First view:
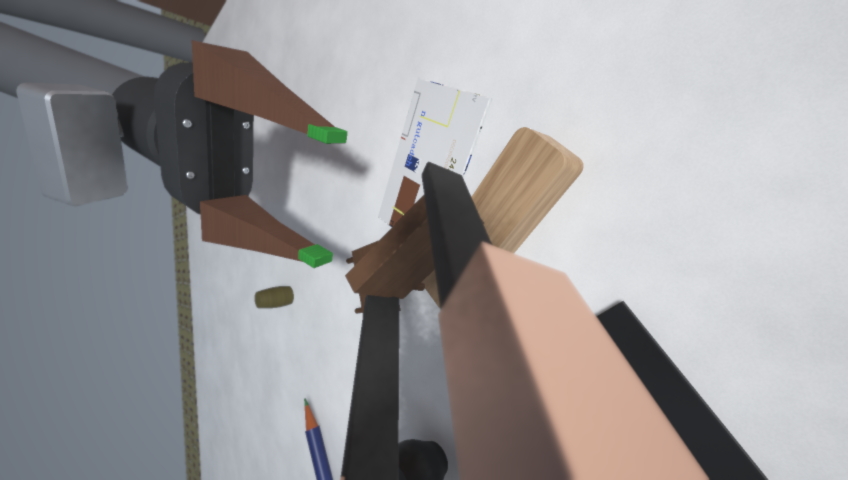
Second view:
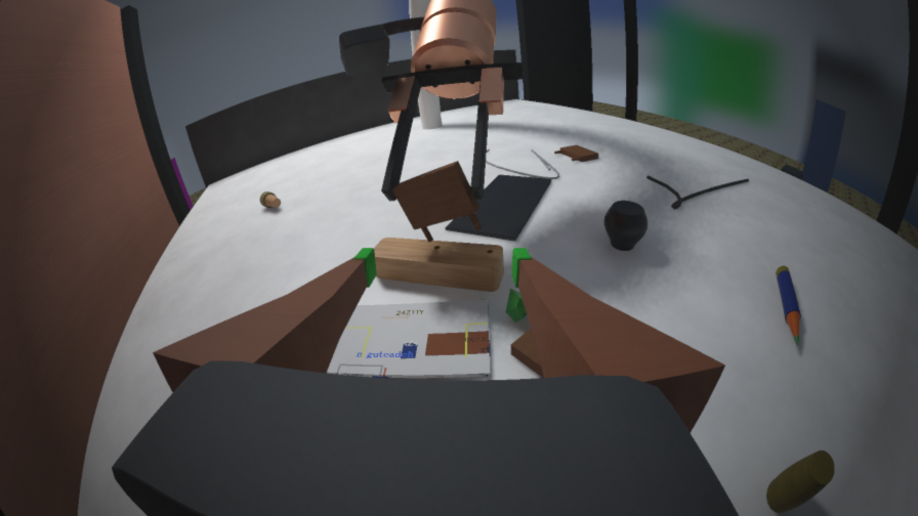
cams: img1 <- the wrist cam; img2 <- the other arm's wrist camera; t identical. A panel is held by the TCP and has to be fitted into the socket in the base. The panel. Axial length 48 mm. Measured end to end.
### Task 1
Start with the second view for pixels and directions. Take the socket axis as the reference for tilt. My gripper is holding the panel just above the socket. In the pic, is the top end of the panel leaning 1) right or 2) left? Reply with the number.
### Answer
2

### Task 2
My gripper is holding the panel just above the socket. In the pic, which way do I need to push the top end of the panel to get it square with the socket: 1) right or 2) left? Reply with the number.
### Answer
1

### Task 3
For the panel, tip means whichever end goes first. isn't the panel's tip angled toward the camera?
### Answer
yes

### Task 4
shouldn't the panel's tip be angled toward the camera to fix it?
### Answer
no

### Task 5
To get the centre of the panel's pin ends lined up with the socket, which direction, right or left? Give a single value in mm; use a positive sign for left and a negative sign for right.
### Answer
-5.0

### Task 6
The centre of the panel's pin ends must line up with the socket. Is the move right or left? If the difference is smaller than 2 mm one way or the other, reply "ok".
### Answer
Right

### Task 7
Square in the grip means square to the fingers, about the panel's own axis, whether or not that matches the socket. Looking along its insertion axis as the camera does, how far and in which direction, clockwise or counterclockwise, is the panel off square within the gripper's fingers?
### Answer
It's 9° clockwise off square in the fingers.

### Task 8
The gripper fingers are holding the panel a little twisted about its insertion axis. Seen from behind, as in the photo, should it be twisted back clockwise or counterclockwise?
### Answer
Counterclockwise

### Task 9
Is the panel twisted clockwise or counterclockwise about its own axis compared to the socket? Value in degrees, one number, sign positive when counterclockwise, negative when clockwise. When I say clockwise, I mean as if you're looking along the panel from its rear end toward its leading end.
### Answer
-2

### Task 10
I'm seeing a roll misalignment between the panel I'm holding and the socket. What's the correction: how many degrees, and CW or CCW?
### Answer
2° CCW

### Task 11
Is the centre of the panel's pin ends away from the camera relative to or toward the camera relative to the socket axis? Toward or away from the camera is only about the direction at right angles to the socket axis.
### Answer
Away
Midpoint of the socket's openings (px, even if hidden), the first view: [461, 266]
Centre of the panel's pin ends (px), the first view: [450, 260]
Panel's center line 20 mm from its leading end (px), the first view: [430, 253]
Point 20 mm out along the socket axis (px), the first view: [435, 270]
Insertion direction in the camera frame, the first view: [0.71, -0.03, 0.70]
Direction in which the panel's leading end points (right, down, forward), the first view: [0.52, 0.21, 0.83]
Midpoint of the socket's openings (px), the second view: [462, 249]
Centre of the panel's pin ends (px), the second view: [453, 235]
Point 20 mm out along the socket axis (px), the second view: [459, 225]
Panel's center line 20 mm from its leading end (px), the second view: [441, 211]
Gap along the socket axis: 12.2 mm
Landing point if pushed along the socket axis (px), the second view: [455, 249]
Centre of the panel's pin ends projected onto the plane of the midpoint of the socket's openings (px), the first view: [465, 258]

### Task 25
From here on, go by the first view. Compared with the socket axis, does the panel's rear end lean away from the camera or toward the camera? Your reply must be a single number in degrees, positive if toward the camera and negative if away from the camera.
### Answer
+15
